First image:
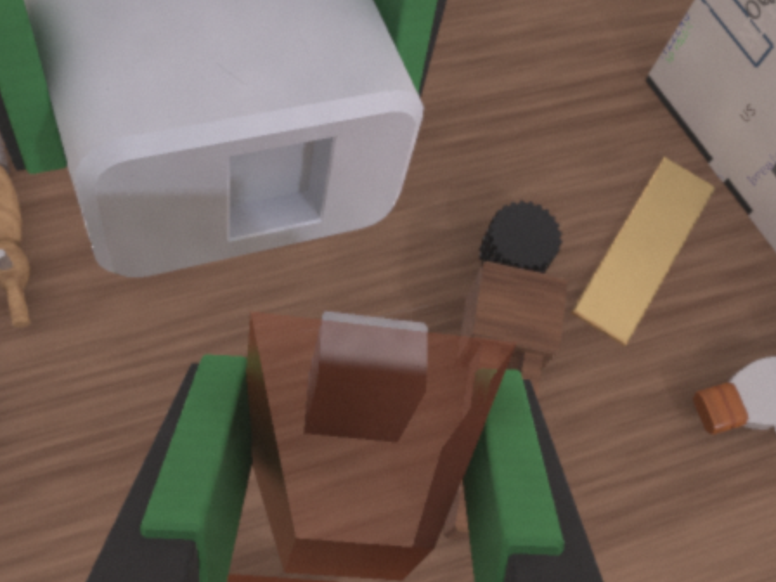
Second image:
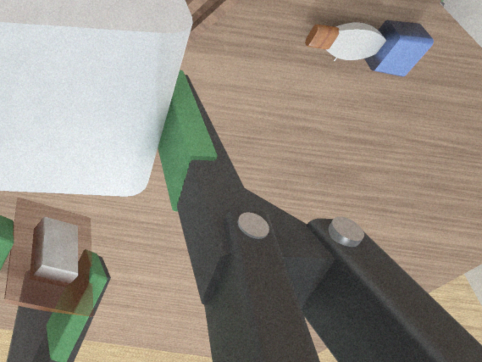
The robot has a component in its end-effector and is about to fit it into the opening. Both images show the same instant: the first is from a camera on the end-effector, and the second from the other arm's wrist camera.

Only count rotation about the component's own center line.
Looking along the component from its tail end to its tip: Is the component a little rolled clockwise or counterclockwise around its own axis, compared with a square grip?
clockwise
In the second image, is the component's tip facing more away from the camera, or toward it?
toward
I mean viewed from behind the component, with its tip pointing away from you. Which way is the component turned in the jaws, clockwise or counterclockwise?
clockwise
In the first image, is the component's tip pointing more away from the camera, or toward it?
away
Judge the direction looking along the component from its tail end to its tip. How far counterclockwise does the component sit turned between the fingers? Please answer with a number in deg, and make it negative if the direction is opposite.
-8
